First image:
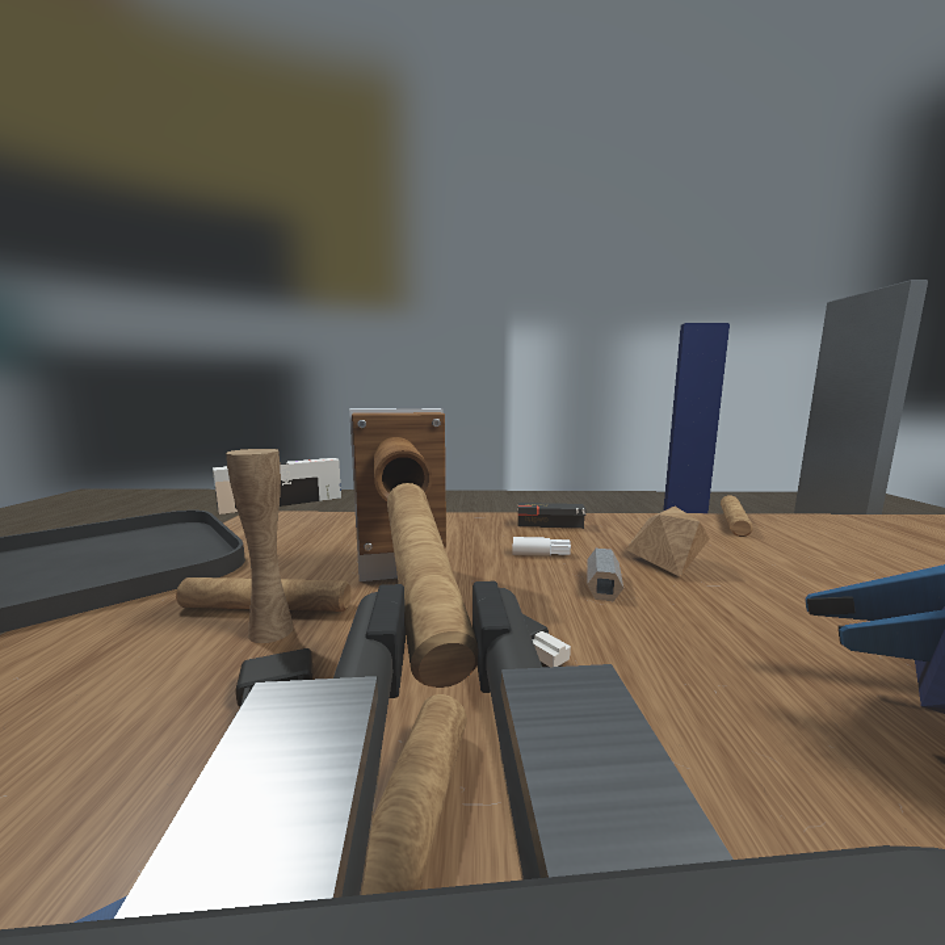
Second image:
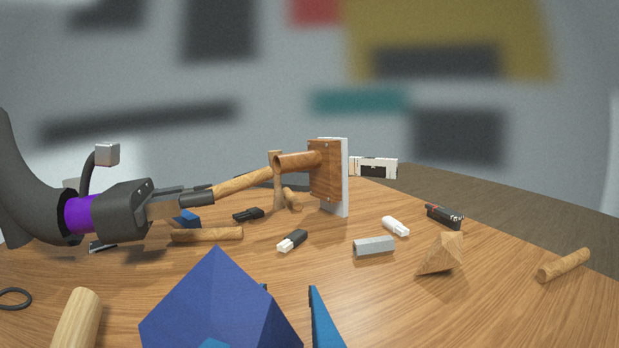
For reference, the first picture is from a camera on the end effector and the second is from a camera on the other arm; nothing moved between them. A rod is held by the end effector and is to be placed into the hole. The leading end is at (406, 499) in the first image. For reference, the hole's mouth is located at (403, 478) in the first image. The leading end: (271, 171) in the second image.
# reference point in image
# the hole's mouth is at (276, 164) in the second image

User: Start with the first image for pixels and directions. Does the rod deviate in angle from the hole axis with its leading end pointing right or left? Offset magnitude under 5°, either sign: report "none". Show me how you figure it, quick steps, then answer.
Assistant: Leading end at (406, 499)
50 mm back along its center line: (421, 560)
If it were straight, that would be at (418, 535)
The difference has a component of 2.6 px right
At about 3.01 px/mm, that's 2.6 / 3.01 = 0.9 mm
Its back end leans asin(0.9 / 50) = 1° that way, so its leading end points left
Final answer: none
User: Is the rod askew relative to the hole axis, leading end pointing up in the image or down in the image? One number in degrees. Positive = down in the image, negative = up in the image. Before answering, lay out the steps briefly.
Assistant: Leading end at (406, 499)
50 mm back along its center line: (421, 560)
If it were straight, that would be at (418, 535)
The difference has a component of 25.7 px down in the image
At about 2.85 px/mm, that's 25.7 / 2.85 = 9.0 mm
Its back end leans asin(9.0 / 50) = 10° that way, so its leading end points up in the image
Final answer: -10
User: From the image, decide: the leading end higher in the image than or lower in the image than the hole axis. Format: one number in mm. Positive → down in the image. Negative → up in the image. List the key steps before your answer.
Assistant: Leading end at (406, 499), hole at (403, 478)
Gap along the axis ≈ 8.1 mm
Pushed straight in, it lands at (405, 495)
Its miss has a component of 16.9 px down in the image
Scale that way ≈ 2.13 px/mm
Offset = 16.9 / 2.13 = 7.9 mm
Final answer: +7.9
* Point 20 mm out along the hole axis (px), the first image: (407, 488)
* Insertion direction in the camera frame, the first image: [-0.23, -0.20, 0.95]
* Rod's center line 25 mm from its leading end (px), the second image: (253, 178)
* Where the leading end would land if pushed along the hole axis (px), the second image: (277, 171)
